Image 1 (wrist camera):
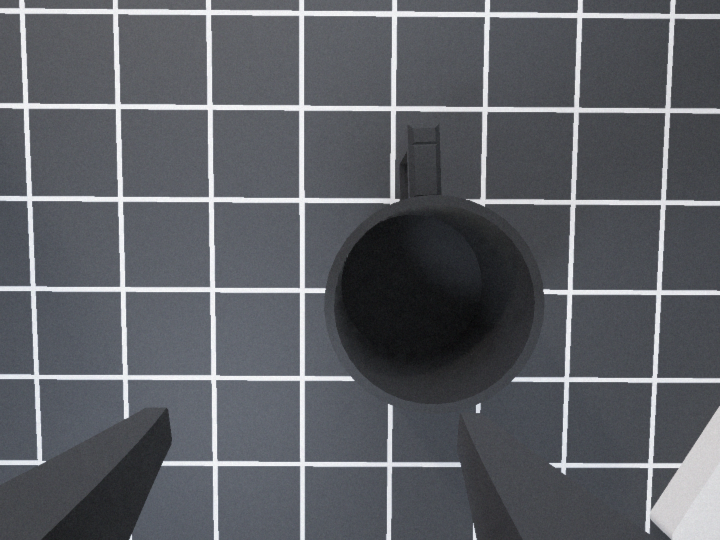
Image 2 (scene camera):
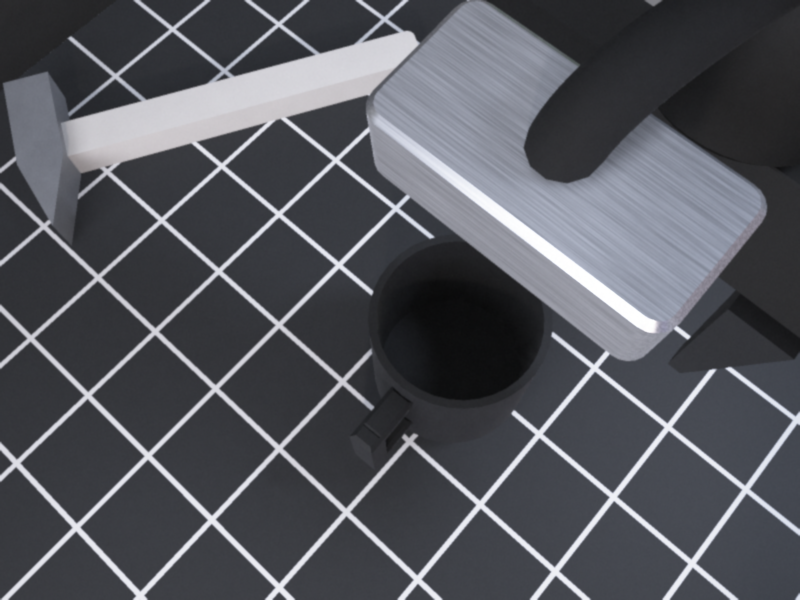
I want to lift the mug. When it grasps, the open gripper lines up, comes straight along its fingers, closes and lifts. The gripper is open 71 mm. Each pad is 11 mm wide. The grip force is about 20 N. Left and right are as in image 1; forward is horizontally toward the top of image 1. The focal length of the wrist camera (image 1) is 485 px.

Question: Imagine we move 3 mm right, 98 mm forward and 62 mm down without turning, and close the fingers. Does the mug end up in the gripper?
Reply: No.
